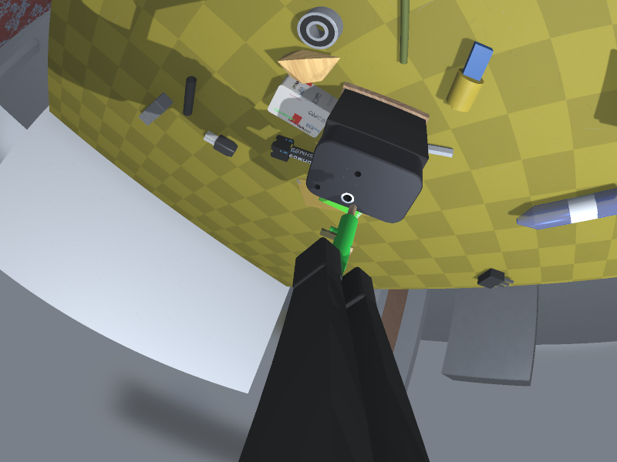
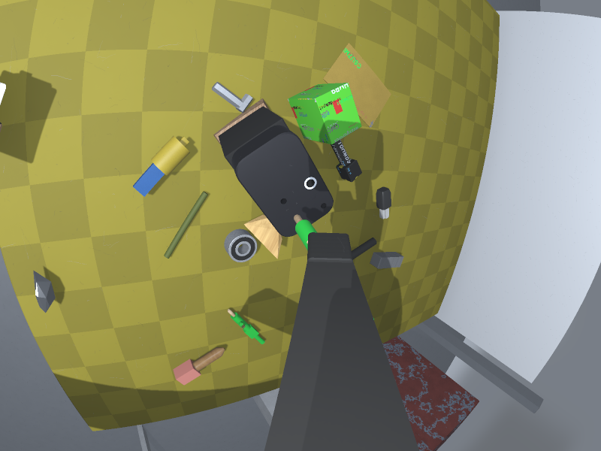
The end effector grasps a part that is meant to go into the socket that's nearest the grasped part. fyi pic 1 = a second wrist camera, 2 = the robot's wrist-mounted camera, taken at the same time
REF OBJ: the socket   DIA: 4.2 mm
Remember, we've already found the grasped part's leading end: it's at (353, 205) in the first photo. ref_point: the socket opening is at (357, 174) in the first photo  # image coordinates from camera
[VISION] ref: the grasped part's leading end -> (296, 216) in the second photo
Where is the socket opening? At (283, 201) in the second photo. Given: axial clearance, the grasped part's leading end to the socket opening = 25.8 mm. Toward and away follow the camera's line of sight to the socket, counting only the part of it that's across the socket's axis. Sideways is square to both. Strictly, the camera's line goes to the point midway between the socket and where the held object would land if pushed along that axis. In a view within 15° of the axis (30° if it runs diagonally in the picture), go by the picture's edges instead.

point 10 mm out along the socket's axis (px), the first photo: (354, 184)
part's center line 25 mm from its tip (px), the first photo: (343, 240)
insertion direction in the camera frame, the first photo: [0.29, -0.71, 0.64]
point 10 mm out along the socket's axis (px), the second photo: (288, 208)
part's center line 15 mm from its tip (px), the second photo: (305, 230)
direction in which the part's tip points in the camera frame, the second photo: [-0.32, -0.50, 0.80]
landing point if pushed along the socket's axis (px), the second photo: (283, 197)
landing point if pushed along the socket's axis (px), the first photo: (361, 177)
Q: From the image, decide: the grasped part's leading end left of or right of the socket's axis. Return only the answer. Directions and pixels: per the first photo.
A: right
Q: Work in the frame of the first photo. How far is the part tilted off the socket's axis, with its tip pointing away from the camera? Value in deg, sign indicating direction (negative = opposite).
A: 0
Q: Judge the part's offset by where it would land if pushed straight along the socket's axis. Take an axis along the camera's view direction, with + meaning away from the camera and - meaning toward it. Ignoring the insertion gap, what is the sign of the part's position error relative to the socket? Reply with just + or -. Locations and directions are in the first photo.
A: +
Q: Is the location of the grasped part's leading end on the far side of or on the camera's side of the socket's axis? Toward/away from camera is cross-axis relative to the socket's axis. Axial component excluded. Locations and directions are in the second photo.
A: camera's side
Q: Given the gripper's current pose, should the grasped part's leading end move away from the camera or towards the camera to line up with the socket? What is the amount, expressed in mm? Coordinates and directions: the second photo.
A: away, 2.7 mm
